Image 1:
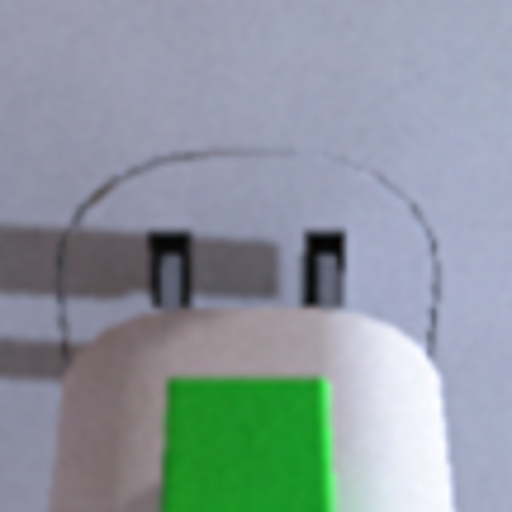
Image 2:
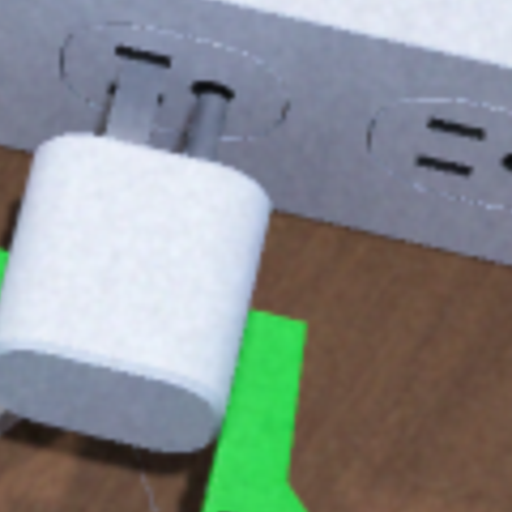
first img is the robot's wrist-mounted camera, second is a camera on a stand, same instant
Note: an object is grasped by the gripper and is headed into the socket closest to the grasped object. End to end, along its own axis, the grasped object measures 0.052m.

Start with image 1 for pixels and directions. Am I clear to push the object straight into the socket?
Yes. It's lined up and straight, so guide it straight in.
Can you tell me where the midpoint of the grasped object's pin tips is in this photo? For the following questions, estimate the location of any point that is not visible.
(249, 329)
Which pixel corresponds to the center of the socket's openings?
(246, 317)
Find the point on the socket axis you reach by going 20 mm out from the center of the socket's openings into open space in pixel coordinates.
(246, 486)
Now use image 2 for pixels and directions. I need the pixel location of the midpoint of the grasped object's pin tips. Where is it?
(174, 89)
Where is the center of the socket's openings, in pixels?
(173, 83)
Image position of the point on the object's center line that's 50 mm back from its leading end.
(102, 390)
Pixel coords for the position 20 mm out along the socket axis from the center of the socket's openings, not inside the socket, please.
(145, 200)
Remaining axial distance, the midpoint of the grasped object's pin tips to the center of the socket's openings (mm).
1.1 mm
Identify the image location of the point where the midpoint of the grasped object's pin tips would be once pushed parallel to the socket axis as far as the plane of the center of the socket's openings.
(176, 83)
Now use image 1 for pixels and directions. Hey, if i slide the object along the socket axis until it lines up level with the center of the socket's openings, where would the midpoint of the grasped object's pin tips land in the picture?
(249, 321)
